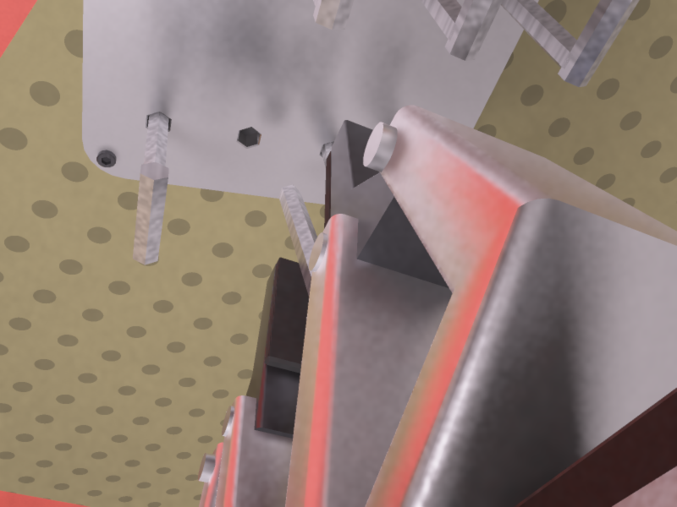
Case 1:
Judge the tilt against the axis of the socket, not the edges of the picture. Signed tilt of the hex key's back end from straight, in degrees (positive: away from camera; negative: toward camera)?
-14°
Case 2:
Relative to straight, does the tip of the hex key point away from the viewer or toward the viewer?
away
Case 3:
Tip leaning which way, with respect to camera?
Away from the camera.
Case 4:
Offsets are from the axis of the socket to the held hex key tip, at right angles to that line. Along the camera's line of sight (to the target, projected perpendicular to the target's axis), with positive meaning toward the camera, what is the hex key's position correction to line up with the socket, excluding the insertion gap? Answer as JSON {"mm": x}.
{"mm": 4.9}
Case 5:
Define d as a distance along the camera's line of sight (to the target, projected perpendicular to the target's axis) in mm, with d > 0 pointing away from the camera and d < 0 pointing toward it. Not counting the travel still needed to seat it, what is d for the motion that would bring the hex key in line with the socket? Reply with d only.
-4.9
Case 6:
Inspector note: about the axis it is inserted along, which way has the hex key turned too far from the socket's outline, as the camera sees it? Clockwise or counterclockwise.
clockwise
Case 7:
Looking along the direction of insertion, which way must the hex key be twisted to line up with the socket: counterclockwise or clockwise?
counterclockwise
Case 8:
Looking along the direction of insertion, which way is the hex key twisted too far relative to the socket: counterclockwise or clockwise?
clockwise
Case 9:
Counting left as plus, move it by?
7.5 mm
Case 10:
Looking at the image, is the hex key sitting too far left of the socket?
No
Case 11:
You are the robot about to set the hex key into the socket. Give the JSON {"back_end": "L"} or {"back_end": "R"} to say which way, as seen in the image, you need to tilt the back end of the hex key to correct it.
{"back_end": "L"}
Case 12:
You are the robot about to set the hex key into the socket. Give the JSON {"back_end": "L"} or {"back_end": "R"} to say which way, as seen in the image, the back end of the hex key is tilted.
{"back_end": "R"}
